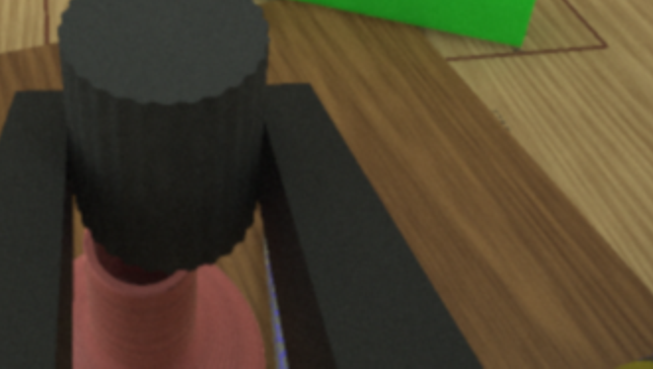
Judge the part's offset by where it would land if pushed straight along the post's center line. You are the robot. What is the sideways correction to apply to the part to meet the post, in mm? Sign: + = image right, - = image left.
-3 mm
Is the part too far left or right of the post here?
right
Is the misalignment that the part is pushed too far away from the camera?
No
